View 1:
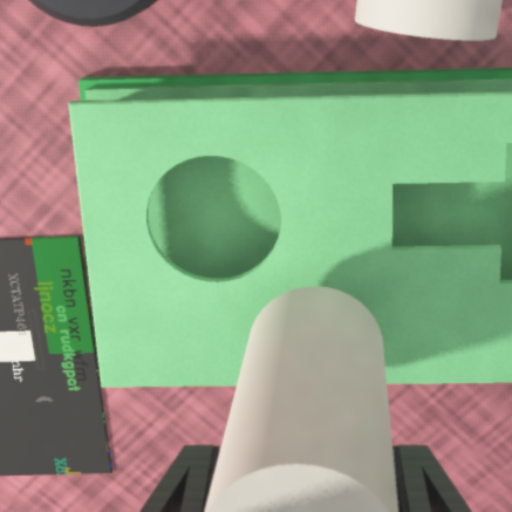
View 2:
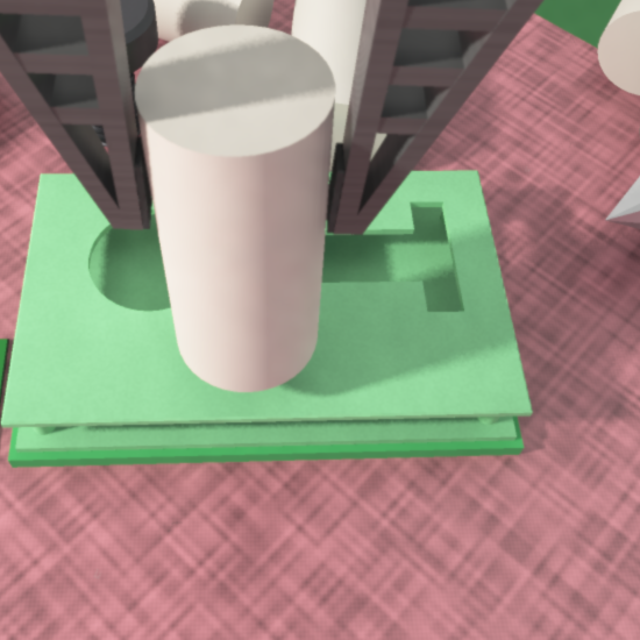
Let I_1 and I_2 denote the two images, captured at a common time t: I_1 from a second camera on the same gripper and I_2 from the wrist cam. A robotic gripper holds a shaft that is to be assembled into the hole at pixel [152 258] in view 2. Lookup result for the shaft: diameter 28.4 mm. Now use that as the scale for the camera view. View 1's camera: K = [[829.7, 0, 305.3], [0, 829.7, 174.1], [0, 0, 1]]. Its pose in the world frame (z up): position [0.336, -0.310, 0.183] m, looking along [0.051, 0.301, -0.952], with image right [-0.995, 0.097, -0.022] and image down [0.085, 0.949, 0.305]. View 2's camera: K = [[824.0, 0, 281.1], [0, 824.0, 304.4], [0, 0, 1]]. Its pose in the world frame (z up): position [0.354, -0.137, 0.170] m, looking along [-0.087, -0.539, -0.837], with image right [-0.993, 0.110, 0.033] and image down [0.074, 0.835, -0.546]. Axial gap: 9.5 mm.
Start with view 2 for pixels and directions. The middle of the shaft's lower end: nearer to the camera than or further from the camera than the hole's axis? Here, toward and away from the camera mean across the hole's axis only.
Nearer
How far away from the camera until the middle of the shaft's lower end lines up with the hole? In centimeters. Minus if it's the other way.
2.75
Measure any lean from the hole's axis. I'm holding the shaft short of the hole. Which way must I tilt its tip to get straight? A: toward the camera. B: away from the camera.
B
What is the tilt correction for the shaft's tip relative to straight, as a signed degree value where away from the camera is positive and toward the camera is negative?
+3.1°
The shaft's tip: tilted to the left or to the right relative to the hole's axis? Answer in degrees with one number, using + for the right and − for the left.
1.1
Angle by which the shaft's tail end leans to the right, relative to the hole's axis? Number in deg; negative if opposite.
-1.1
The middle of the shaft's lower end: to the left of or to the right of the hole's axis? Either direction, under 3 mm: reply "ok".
Right
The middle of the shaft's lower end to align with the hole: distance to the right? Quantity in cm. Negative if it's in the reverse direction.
-1.87
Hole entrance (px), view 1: (213, 220)
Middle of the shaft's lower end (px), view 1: (315, 349)
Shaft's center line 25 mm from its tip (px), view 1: (310, 412)
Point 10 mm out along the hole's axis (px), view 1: (207, 238)
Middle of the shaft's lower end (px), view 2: (247, 331)
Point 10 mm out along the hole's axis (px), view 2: (147, 230)
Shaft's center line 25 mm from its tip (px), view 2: (243, 252)
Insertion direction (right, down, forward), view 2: [-0.03, 0.55, 0.84]
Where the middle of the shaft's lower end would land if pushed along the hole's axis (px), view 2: (247, 354)
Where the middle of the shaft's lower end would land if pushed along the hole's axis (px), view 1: (316, 327)
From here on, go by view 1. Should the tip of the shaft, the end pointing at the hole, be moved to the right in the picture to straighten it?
No
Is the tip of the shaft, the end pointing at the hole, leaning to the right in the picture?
Yes
